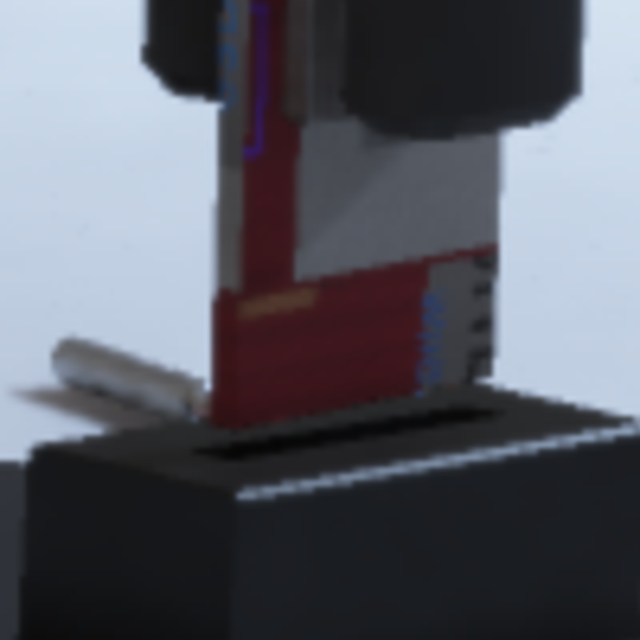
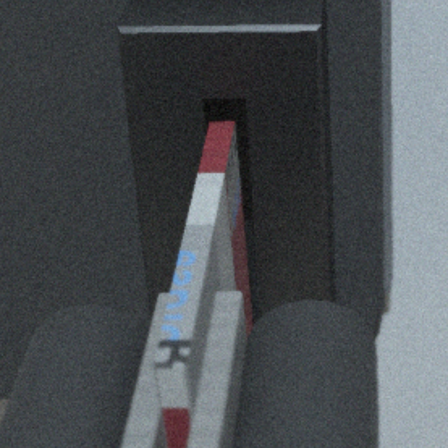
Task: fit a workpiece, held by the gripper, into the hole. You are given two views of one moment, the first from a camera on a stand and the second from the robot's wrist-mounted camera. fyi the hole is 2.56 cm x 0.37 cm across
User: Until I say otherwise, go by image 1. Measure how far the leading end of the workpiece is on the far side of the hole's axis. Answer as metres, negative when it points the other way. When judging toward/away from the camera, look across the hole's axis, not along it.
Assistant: -0.0002

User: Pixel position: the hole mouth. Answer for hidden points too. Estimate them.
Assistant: [350, 432]

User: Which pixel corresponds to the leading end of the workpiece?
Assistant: [353, 402]

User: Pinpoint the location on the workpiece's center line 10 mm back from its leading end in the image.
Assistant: [359, 240]

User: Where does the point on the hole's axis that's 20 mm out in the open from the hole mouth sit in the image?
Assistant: [370, 108]

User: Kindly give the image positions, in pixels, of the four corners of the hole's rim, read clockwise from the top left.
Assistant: [185, 450], [465, 405], [510, 415], [230, 461]

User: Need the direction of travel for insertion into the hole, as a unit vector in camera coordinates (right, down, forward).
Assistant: [-0.06, 0.99, 0.15]

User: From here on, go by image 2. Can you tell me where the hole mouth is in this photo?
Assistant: [233, 225]

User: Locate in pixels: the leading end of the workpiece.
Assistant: [233, 238]

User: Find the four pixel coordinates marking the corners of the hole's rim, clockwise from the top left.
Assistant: [202, 99], [245, 98], [261, 339], [222, 340]

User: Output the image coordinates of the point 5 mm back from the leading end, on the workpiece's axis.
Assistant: [227, 270]

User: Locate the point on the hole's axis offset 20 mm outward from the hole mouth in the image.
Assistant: [209, 363]

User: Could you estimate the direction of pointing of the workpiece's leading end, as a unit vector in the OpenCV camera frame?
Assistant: [-0.03, -0.49, 0.87]

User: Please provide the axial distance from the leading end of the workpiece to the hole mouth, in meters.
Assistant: 0.0019

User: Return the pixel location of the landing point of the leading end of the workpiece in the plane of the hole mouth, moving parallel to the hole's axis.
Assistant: [235, 226]

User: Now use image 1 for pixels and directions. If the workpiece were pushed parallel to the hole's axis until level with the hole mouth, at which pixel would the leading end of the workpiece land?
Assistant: [351, 433]
